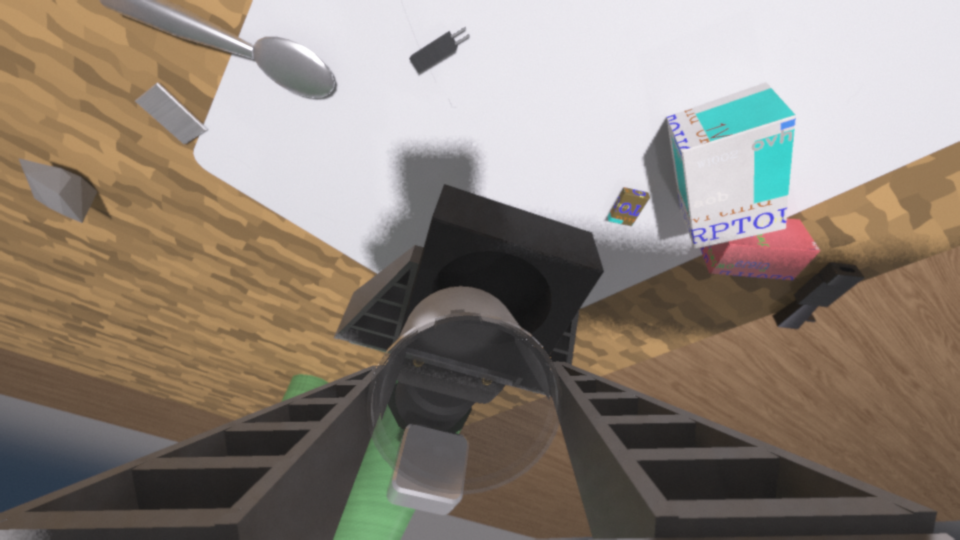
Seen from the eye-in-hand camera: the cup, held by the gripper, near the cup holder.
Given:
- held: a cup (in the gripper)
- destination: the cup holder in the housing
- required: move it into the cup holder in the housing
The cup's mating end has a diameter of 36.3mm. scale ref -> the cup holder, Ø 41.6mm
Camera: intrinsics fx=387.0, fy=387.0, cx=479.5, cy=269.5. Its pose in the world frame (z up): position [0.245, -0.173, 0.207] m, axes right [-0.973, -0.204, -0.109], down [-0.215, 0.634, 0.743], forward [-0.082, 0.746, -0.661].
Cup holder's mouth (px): [490, 301]
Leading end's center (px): [460, 342]
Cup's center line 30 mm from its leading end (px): [464, 390]
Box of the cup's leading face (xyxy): [402, 286, 517, 394]
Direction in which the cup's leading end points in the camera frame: [-0.08, -0.20, 0.98]
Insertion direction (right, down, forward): [0.08, -0.59, 0.80]
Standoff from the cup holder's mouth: 17 mm
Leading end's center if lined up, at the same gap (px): [487, 336]
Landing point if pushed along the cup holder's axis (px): [466, 307]
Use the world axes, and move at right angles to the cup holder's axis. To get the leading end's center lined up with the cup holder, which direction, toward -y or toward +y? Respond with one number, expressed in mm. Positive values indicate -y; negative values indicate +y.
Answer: 5
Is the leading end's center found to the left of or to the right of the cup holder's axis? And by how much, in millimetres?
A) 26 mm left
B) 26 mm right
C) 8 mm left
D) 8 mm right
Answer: C
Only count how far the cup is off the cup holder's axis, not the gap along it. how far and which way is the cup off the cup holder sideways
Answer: 8 mm left
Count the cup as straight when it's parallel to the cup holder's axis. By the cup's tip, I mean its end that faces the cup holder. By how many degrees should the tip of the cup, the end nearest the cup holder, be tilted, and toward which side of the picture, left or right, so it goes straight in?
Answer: 6° to the right
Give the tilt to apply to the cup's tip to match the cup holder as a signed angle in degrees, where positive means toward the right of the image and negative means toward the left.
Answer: +6°
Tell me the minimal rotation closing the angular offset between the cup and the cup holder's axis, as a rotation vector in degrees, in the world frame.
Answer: [-26, 3, 1]
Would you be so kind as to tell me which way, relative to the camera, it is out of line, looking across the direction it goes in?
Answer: Away from the camera
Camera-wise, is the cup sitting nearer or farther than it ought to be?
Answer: farther
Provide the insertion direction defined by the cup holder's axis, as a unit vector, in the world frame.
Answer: [-0.01, 0.21, -0.98]
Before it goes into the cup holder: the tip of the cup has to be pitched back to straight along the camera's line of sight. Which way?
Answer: Toward the lens
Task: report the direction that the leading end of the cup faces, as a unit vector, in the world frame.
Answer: [0.04, 0.62, -0.79]
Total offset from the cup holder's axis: 9 mm
